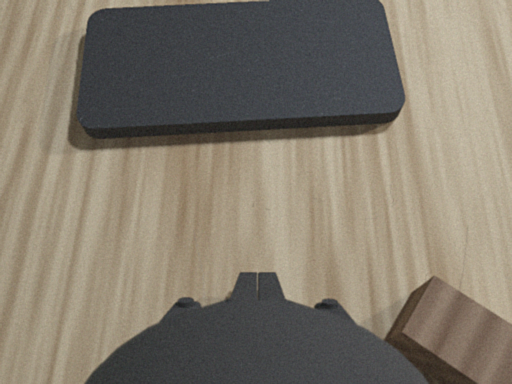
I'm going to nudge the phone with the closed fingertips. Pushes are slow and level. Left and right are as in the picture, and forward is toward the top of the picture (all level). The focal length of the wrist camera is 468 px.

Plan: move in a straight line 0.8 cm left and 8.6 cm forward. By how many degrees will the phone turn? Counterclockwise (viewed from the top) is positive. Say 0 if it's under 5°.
0

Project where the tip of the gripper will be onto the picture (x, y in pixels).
(238, 90)

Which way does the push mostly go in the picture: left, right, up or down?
up

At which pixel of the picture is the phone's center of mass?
(239, 63)

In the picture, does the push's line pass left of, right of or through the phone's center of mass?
Through it

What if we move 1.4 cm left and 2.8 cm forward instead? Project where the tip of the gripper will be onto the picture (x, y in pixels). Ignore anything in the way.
(221, 214)

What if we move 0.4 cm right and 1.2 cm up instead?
(270, 277)

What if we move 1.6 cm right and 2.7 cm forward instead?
(299, 215)
